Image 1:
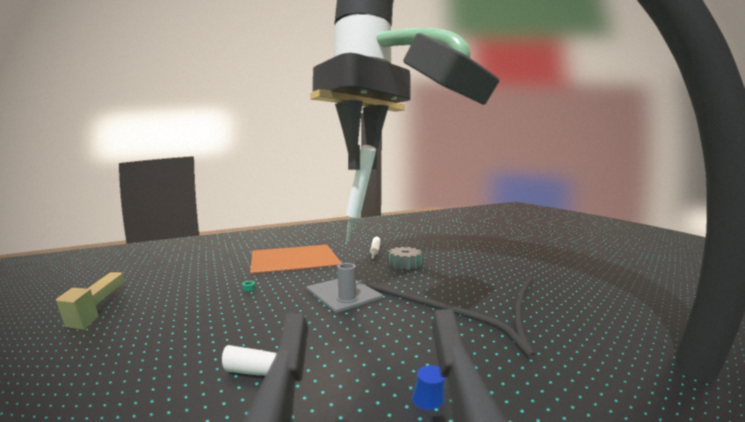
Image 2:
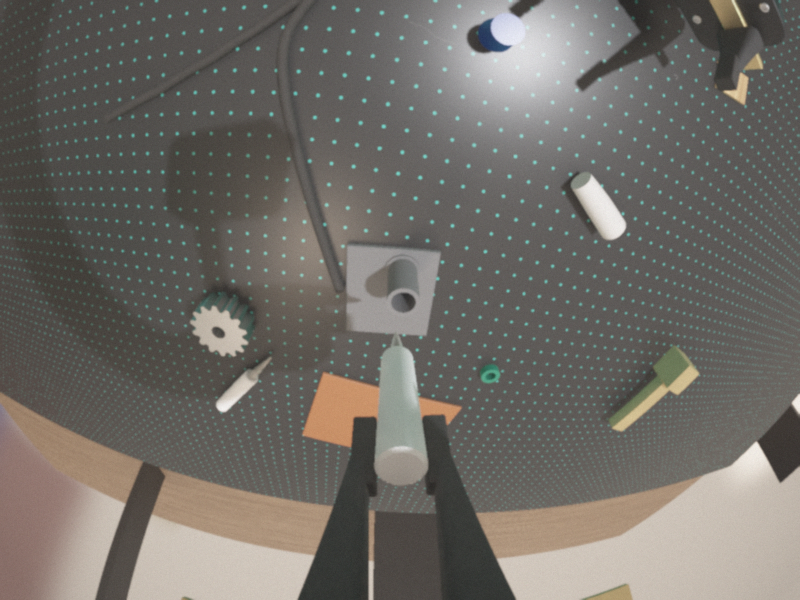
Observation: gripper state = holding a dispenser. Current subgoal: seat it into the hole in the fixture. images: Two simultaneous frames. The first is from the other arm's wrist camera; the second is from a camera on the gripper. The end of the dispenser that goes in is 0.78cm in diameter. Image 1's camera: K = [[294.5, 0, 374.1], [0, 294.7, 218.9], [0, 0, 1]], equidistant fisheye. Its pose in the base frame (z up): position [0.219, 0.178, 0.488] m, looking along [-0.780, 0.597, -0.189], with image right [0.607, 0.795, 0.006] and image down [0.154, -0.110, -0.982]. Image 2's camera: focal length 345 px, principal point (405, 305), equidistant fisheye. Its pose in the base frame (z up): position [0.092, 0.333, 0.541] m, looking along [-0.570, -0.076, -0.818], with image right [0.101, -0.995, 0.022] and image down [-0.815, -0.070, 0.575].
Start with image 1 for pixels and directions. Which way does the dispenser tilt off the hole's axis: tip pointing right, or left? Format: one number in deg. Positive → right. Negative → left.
-11

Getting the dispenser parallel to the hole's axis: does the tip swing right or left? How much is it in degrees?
11 degrees right

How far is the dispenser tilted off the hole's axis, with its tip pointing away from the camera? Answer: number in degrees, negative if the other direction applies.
+17

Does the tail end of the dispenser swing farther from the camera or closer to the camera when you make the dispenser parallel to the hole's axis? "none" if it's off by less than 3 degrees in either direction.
Farther

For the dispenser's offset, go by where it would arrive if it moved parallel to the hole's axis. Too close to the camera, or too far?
Too far.

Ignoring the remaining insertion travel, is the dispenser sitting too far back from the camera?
Yes.
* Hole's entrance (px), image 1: (346, 266)
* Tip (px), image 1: (346, 244)
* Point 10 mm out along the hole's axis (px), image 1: (346, 256)
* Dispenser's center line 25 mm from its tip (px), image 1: (351, 222)
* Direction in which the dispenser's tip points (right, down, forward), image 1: [-0.23, 0.87, 0.44]
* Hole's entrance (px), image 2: (403, 302)
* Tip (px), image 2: (396, 333)
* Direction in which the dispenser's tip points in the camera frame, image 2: [-0.04, -0.26, 0.97]
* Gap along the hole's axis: 20 mm
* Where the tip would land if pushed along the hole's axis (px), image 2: (396, 309)
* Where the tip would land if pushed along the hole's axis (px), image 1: (346, 263)

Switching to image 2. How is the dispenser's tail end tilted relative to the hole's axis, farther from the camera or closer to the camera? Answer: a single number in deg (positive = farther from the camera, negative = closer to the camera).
-20

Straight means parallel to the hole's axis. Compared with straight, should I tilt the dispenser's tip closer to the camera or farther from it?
Closer to the camera.
